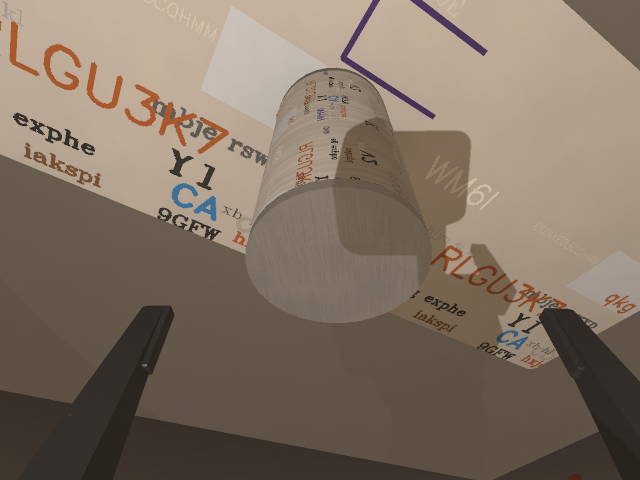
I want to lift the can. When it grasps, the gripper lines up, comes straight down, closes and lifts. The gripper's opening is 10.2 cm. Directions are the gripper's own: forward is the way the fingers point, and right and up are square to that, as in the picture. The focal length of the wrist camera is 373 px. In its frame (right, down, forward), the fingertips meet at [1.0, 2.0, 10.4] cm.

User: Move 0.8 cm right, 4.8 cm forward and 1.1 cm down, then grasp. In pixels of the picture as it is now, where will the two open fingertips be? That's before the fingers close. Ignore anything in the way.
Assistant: [236, 232] and [495, 234]

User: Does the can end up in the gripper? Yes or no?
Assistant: Yes

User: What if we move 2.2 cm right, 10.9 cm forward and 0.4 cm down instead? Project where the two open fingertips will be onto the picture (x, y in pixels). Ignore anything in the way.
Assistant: [284, 145] and [485, 147]

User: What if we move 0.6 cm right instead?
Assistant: [193, 309] and [561, 312]

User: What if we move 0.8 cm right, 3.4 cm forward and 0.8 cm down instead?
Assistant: [230, 249] and [513, 251]
